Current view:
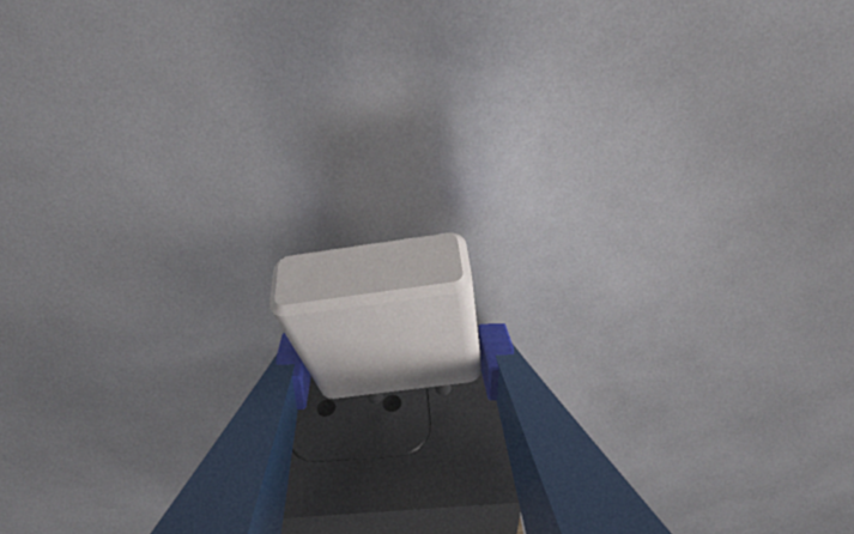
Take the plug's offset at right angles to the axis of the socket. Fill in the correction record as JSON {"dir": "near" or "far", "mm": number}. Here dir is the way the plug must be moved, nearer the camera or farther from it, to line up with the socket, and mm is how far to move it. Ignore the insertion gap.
{"dir": "far", "mm": 2.6}
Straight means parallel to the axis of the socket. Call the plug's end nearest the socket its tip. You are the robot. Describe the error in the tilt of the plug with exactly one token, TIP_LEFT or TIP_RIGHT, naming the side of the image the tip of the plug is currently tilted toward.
TIP_RIGHT
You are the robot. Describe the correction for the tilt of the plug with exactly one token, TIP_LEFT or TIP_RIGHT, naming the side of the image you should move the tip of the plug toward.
TIP_LEFT
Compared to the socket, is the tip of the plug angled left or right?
Right.
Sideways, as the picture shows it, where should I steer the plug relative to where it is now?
Further left
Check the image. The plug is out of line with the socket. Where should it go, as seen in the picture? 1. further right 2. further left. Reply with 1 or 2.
2
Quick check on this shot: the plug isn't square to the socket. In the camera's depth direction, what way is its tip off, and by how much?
Away from the camera, 8°
